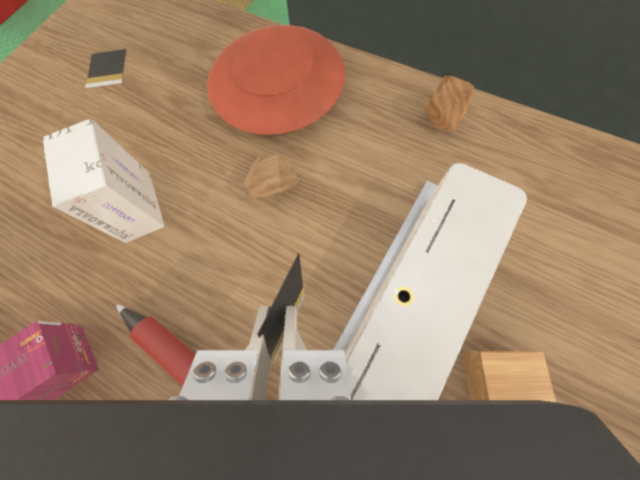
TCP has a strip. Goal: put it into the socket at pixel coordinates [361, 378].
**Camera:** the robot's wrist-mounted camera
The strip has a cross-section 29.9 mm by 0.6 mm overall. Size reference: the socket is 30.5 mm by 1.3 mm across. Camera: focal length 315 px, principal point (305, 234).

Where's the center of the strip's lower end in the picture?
(289, 327)
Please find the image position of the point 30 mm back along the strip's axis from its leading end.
(282, 299)
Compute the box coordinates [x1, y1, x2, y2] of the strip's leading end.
[273, 297, 304, 361]
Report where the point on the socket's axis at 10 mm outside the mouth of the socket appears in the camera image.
(363, 380)
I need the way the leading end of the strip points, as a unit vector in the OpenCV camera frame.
[0.04, 0.56, 0.83]
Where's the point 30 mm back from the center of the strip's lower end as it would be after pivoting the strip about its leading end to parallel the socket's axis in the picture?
(277, 323)
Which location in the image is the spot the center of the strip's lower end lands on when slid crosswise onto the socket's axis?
(363, 379)
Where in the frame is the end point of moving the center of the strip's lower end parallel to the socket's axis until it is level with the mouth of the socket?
(291, 328)
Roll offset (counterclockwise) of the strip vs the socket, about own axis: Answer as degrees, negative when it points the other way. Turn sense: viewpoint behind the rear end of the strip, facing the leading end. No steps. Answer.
9
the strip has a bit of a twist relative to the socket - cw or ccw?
ccw
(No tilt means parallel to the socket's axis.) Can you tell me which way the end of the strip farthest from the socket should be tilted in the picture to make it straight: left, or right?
Left
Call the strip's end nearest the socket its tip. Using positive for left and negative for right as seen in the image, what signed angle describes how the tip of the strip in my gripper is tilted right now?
2°
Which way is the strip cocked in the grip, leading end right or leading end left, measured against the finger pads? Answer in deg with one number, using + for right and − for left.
2
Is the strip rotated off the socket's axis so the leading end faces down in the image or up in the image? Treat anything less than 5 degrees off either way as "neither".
Down
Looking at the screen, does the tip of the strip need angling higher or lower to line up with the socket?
Higher
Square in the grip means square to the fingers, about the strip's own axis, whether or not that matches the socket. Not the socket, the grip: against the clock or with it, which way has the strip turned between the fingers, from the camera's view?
with
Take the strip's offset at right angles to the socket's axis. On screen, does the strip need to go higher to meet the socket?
No
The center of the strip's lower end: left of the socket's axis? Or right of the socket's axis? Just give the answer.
Left
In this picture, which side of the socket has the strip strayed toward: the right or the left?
It has strayed toward the left.
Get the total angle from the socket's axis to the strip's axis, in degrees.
15 degrees
